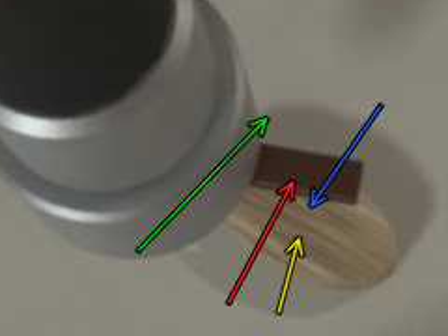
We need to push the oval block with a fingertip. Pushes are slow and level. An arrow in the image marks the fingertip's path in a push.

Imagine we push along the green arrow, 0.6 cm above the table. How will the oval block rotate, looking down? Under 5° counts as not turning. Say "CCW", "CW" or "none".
CW
